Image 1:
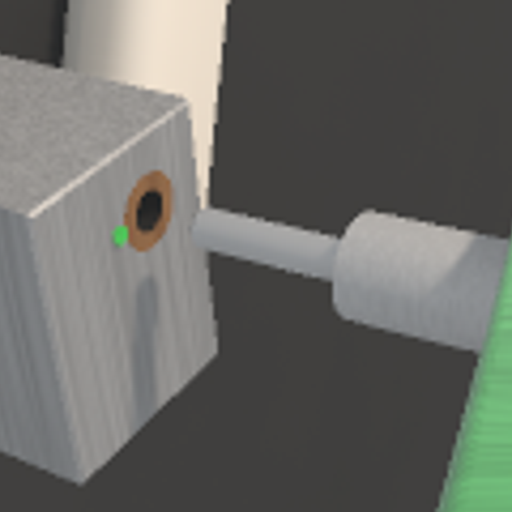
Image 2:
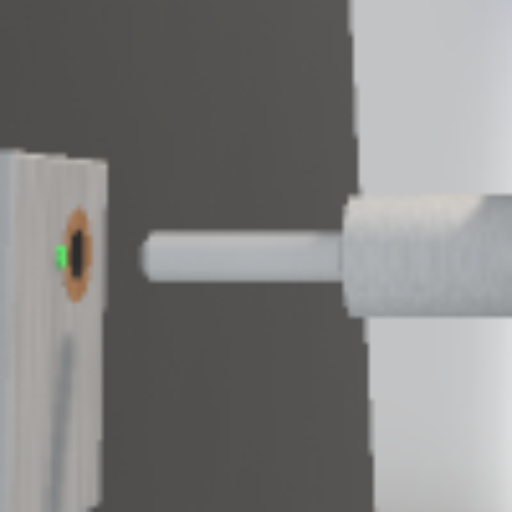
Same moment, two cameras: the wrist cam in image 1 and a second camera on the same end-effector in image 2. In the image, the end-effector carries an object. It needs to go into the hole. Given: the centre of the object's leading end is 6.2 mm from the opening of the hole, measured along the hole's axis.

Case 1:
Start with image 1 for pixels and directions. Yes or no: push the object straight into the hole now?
Yes. It's lined up and straight, so guide it straight in.
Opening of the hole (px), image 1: [149, 211]
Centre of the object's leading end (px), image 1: [199, 226]
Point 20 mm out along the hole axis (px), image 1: [323, 258]
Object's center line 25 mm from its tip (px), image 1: [429, 281]
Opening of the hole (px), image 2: [77, 255]
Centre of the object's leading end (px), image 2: [145, 257]
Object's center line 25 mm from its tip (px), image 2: [434, 256]
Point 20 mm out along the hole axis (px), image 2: [303, 262]
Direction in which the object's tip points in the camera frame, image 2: [-0.98, 0.00, 0.18]
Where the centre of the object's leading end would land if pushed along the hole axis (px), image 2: [76, 255]
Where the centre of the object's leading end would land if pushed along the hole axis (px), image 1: [148, 211]
